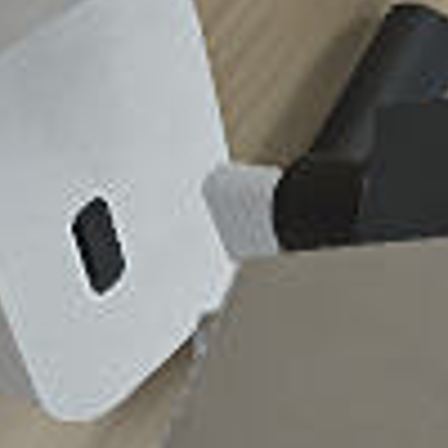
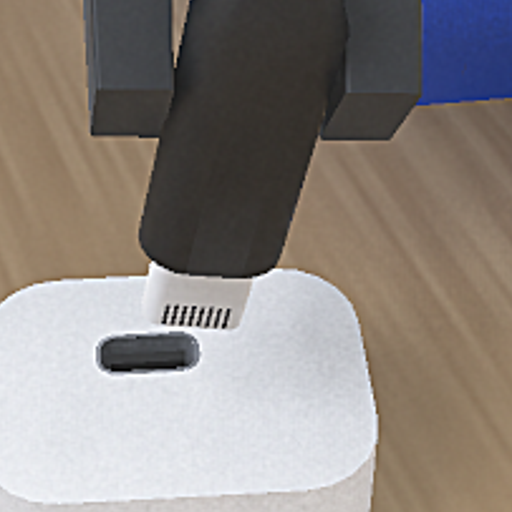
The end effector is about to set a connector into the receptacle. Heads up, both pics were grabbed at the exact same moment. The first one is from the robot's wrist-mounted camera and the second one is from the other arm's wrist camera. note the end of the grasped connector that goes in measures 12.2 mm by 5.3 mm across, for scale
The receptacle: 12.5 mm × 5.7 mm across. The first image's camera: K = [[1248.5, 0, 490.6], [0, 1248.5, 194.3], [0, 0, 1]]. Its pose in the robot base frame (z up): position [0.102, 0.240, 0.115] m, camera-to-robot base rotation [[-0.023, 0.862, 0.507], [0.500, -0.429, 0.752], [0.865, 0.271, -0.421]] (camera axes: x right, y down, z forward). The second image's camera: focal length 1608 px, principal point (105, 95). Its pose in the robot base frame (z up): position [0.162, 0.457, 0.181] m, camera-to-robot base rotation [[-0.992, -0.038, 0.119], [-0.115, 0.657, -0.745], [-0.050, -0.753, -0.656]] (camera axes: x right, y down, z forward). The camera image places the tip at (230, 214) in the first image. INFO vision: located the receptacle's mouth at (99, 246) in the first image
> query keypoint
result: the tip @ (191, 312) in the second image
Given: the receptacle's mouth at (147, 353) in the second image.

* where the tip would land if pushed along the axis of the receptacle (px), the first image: (128, 177)
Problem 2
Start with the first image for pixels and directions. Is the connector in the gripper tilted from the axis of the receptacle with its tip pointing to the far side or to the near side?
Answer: far side
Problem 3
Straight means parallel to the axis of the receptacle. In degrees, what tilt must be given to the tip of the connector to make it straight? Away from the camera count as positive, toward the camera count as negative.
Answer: -9°
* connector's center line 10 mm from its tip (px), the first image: (298, 226)
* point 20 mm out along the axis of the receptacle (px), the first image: (235, 300)
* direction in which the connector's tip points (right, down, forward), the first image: [-0.84, -0.12, 0.53]
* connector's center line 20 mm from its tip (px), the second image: (222, 195)
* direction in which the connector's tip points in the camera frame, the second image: [-0.14, 0.75, 0.64]
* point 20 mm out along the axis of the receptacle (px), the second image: (142, 248)
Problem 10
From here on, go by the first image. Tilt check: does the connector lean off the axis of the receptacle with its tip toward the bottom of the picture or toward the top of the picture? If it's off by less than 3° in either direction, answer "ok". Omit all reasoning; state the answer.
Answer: down
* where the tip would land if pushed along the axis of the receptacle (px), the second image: (193, 390)
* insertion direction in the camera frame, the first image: [-0.87, -0.27, 0.42]
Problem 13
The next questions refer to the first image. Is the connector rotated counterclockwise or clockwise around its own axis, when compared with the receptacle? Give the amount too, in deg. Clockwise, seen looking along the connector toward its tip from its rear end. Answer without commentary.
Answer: 0°
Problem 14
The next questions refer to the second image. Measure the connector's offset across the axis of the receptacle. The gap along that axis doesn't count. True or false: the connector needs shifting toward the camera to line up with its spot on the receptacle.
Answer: False
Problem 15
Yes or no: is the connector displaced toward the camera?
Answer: Yes
